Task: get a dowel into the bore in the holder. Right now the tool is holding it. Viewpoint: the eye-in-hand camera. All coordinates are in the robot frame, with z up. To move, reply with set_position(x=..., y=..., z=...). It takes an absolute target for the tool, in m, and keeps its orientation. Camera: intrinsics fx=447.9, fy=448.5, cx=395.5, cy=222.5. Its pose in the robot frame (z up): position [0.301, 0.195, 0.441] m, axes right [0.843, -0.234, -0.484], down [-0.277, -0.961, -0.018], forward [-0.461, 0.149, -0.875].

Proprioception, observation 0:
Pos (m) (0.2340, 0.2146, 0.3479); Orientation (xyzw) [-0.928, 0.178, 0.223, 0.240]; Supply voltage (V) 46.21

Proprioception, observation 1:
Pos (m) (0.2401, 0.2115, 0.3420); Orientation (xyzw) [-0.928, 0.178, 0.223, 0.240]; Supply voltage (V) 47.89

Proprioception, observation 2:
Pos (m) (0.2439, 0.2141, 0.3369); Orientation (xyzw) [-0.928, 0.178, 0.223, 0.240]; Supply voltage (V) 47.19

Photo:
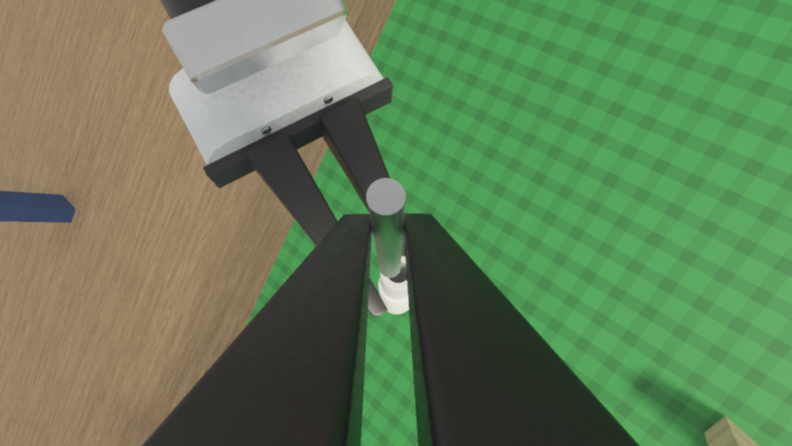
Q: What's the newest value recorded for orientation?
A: [-0.928, 0.178, 0.223, 0.240]
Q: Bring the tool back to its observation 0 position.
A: set_position(x=0.2340, y=0.2146, z=0.3479)
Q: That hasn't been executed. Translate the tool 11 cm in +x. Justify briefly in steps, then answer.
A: Now at (0.2439, 0.2141, 0.3369)
Move by (0.1100, 0.0000, 0.0000)
x: 0.2439 + 0.1100 = 0.3539
y: 0.2141 + 0.0000 = 0.2141
z: 0.3369 + 0.0000 = 0.3369
Answer: set_position(x=0.3539, y=0.2141, z=0.3369)
